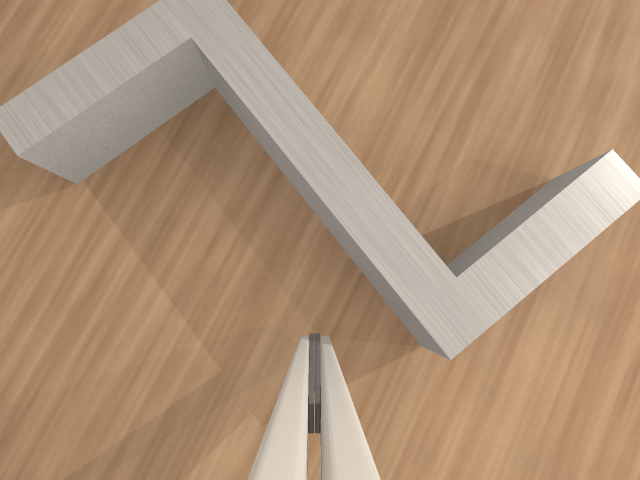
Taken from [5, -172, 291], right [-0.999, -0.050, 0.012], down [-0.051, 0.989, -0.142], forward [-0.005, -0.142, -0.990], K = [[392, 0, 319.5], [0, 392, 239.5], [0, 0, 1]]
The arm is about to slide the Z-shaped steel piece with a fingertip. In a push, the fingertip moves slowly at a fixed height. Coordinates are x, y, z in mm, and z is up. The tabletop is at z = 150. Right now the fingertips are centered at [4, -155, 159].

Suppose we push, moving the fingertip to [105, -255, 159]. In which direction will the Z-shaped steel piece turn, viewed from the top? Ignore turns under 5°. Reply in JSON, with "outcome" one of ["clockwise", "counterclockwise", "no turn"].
{"outcome": "clockwise"}

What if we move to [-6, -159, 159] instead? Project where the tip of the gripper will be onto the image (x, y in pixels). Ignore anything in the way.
[346, 337]
